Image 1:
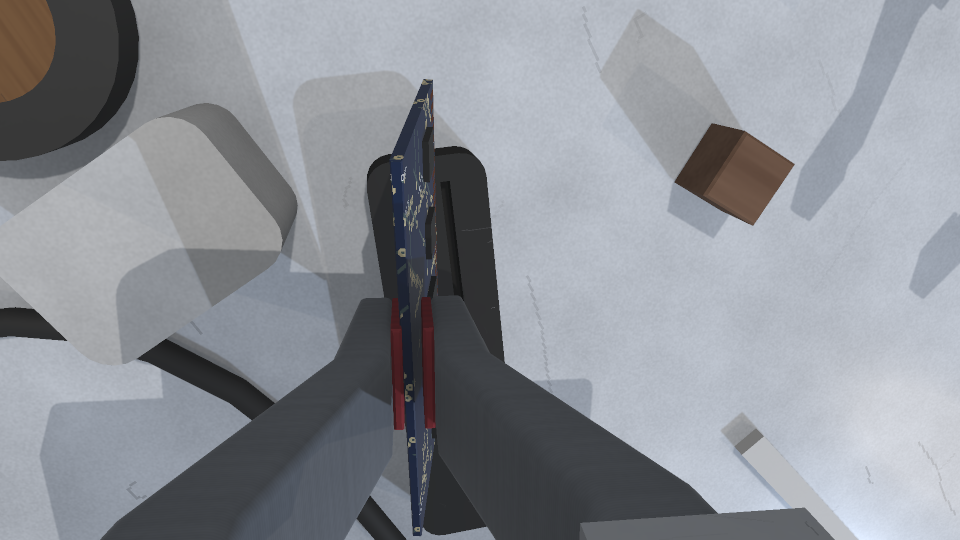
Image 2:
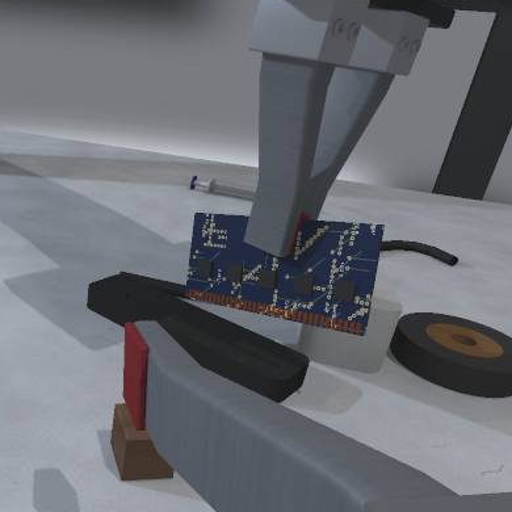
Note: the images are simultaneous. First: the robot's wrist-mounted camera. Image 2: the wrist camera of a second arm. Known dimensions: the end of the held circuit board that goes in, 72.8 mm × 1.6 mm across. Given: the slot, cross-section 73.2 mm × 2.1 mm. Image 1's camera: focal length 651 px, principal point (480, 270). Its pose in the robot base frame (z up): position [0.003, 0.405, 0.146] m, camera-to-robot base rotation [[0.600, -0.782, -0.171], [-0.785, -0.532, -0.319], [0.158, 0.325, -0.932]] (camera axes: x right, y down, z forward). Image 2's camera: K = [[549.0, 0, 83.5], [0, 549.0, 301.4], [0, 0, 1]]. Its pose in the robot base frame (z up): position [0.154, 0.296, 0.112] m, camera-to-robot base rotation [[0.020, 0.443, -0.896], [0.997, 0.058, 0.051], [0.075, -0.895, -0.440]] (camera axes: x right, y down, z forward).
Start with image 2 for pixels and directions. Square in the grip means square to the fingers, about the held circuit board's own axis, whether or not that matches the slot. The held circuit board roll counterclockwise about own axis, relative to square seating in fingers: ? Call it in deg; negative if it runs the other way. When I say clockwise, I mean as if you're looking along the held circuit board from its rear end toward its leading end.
1
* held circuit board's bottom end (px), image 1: (433, 264)
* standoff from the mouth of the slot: 14 mm
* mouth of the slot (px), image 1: (463, 337)
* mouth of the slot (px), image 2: (195, 327)
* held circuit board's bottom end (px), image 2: (263, 314)
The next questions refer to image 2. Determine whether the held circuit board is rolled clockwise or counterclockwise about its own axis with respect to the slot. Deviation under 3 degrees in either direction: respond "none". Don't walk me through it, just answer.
clockwise
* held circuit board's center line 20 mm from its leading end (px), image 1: (420, 325)
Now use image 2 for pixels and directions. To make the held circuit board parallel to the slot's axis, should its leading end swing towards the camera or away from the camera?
away
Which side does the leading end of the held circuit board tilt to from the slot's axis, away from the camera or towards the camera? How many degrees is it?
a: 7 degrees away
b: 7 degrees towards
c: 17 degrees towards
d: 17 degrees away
c
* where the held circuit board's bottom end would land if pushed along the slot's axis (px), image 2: (255, 347)
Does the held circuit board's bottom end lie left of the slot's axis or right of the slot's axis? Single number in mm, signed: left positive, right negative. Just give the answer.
-23
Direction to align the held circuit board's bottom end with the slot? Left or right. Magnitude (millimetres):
23 mm left
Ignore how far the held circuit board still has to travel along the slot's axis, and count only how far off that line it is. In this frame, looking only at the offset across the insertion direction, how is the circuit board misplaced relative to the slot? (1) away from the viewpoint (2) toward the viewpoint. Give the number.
2
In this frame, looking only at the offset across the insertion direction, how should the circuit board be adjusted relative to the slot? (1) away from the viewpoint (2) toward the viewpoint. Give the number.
1
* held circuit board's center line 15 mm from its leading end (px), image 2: (268, 273)
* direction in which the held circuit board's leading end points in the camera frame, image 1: [0.05, -0.53, 0.85]
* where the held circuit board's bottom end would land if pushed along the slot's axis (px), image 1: (427, 243)
